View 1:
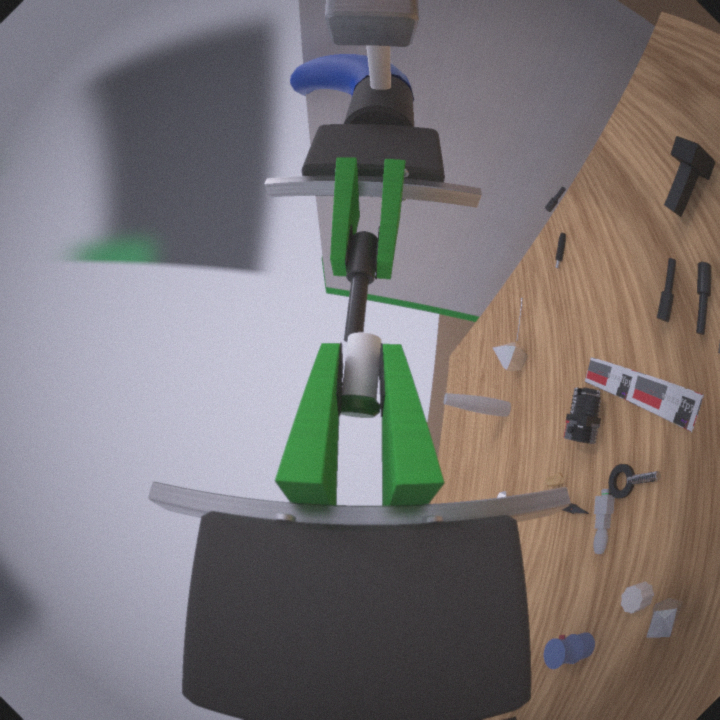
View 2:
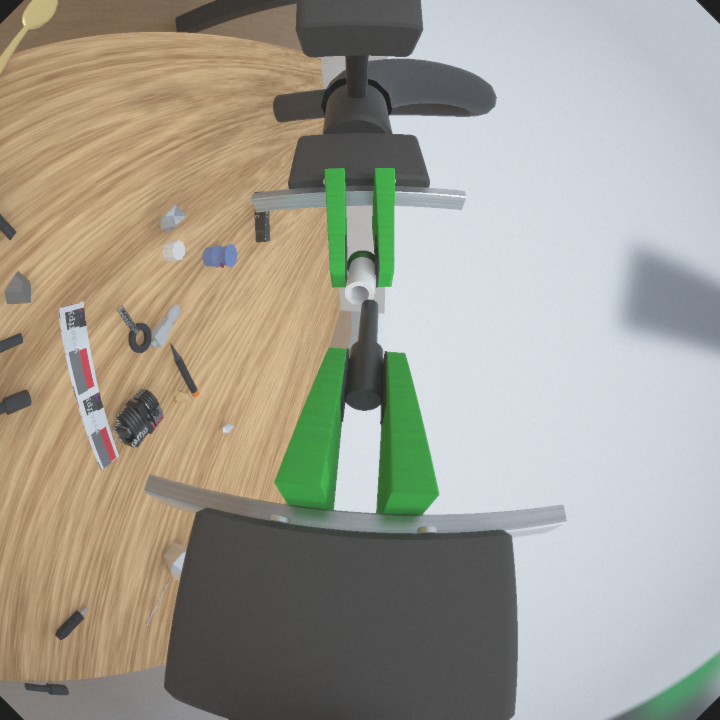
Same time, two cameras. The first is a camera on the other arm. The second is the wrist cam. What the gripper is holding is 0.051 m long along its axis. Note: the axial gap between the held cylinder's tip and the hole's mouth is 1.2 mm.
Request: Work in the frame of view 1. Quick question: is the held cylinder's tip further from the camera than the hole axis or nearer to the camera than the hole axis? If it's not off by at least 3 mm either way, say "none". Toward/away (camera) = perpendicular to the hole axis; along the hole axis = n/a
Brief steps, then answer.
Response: View 1: tip at (353, 340), hole at (364, 339)
View 2: tip at (369, 306), hole at (359, 294)
Let g be the gap along the axis, d the offset away from view 1's camera, and s the offset to the right in view 1
s ≈ -4.4 mm
In view 1 it looks -1.0 mm out along the axis: 0.93 g - 0.37 d - 0.01 s = -1.0
In view 2 it looks 4.9 mm out along the axis: 0.57 g + 0.81 d + 0.12 s = 4.9
Solving: g = 1.2 mm, d = 5.9 mm
Answer: Further

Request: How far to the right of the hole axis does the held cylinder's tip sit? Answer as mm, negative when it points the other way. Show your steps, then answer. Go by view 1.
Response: Tip at (353, 340), hole at (364, 339)
Gap along the axis ≈ 1.2 mm
Pushed straight in, it lands at (352, 343)
Its miss has a component of 11.5 px to the left
Scale that way ≈ 2.61 px/mm
Offset = 11.5 / 2.61 = 4.4 mm
Answer: -4.4

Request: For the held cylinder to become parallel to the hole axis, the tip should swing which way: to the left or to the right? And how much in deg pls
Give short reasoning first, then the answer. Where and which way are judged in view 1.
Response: Tip at (353, 340)
50 mm back along its center line: (364, 240)
If it were straight, that would be at (364, 241)
The difference has a component of 0.2 px to the left
At about 2.16 px/mm, that's 0.2 / 2.16 = 0.1 mm
Its tail end leans asin(0.1 / 50) = 0° that way
Answer: 0 degrees
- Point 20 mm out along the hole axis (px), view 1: (369, 293)
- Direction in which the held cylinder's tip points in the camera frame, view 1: [-0.10, 0.95, -0.28]
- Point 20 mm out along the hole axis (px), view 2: (355, 323)
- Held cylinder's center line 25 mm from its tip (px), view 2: (367, 345)
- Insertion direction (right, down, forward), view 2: [0.07, -0.73, 0.68]
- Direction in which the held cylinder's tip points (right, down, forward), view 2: [0.06, -0.71, 0.70]
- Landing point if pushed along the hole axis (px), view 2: (370, 304)

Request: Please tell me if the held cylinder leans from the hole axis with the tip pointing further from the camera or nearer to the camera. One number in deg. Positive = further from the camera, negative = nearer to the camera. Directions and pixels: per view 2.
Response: 1
